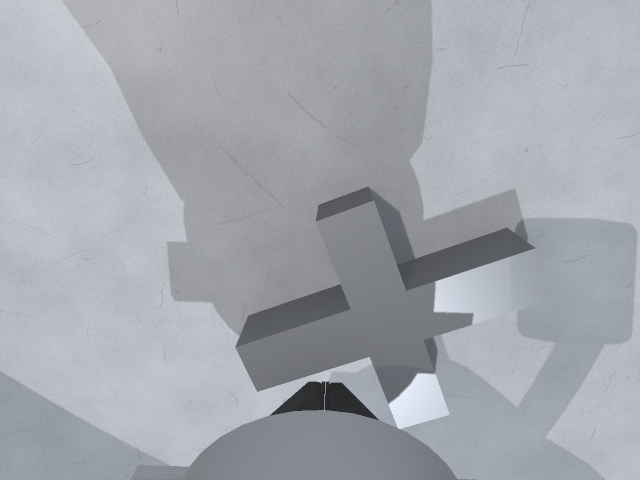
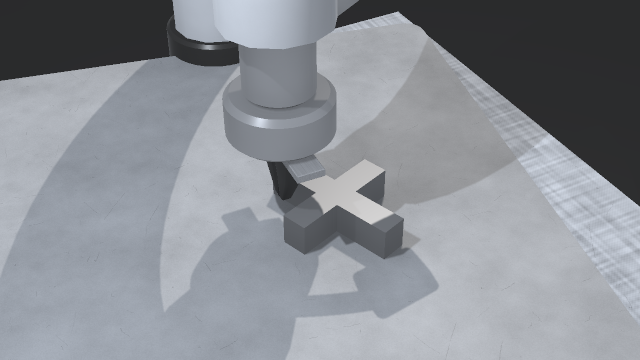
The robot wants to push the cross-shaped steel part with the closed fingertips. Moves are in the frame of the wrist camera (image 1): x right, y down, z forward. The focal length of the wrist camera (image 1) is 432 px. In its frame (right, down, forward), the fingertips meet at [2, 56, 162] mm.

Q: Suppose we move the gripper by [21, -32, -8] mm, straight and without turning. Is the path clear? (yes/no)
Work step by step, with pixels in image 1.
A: Path of the gripper's tip: [325, 389] to [383, 307]
Height above the table: 18 mm to 15 mm
After 7 mm, a finger hits the cross-shaped steel part at [311, 374].
Answer: no

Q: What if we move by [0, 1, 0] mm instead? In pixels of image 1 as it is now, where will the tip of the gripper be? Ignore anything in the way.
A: [325, 392]
